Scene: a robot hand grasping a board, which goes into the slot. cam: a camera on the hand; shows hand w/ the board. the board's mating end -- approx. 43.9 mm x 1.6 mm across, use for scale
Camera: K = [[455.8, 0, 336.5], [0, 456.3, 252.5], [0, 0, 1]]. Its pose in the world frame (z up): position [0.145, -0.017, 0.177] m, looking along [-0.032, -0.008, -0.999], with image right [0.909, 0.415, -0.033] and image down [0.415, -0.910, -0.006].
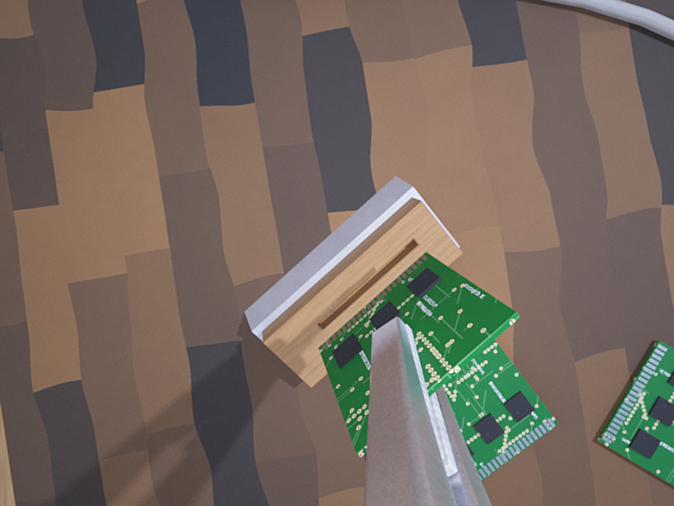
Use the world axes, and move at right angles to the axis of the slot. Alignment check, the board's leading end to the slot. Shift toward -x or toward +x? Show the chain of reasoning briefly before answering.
Move to the right ≈ 4.3 mm, along [0.86, 0.45, -0.22]
Move toward the bottom of the picture ≈ 2.2 mm, along [0.39, -0.88, -0.26]
x: 4.3 × 0.86 + 2.2 × 0.39 = 4.6 mm
Answer: +x
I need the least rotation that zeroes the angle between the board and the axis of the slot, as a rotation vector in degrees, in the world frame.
[0, -1, 0]
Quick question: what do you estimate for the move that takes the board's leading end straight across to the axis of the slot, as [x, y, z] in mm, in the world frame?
[4.6, 0.0, -1.5]
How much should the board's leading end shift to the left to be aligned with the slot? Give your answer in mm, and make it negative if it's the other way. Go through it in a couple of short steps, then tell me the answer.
Leading end at (373, 301), slot at (368, 285)
Gap along the axis ≈ 21.6 mm
Pushed straight in, it lands at (356, 279)
Its miss has a component of 11.8 px to the left
Scale that way ≈ 2.77 px/mm
Offset = 11.8 / 2.77 = 4.3 mm
Answer: -4.3
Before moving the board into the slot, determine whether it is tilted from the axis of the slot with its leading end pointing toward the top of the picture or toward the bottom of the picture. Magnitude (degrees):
1° up
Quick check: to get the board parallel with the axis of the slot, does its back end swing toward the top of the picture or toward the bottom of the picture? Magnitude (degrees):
1° up
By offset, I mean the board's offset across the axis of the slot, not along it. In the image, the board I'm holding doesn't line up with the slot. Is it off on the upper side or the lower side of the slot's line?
upper
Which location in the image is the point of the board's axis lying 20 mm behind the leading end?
(394, 328)
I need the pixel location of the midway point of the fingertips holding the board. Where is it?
(400, 339)
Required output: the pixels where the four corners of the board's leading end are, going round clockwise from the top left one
(318, 346), (425, 252), (428, 255), (322, 350)
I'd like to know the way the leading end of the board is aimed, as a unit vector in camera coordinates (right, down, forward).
[-0.20, -0.26, 0.94]
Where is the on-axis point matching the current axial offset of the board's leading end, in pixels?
(386, 307)
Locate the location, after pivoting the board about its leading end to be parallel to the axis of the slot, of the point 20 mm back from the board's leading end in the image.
(394, 327)
